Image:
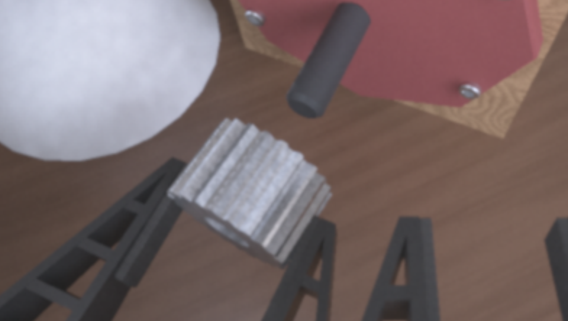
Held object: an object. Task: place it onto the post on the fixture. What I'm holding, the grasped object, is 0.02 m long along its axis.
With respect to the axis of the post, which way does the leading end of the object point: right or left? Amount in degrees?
right, 6 degrees
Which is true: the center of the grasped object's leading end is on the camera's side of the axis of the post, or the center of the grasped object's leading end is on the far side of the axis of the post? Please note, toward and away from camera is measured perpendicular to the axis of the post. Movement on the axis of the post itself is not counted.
camera's side
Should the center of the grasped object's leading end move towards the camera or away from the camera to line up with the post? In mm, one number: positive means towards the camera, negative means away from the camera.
-5.1
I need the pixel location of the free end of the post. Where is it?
(302, 109)
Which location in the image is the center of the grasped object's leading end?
(275, 160)
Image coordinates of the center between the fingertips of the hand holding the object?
(254, 195)
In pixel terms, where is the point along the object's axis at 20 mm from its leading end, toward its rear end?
(226, 231)
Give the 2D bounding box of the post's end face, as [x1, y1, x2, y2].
[288, 100, 316, 118]
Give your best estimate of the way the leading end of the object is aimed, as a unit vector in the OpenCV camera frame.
[0.49, -0.78, 0.39]
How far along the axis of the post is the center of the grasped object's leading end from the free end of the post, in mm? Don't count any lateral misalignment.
17.4 mm
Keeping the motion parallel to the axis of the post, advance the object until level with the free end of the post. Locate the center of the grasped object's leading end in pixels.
(307, 102)
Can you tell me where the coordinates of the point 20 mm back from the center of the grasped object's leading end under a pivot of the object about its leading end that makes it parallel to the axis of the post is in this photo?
(235, 236)
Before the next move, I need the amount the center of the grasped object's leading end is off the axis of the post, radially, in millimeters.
5.2 mm
